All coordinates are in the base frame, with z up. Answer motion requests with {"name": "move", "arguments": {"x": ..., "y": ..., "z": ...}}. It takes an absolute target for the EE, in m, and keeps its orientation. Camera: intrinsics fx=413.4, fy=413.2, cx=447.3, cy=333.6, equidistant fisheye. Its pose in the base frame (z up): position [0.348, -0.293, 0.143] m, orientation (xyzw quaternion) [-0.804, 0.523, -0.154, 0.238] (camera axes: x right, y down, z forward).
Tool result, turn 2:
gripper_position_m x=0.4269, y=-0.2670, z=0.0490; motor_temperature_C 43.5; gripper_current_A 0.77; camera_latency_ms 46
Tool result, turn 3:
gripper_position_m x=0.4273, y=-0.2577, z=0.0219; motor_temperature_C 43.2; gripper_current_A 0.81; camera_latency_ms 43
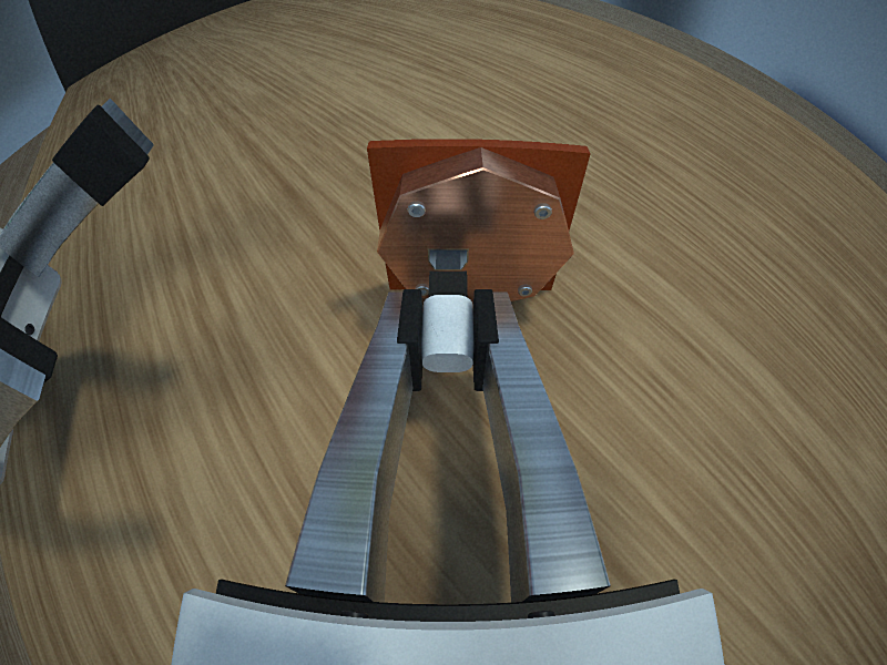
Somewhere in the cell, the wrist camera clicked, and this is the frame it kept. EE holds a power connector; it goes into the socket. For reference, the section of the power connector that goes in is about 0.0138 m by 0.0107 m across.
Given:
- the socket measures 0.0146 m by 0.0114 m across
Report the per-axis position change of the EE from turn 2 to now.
x=0.0004, y=0.0093, z=-0.0271
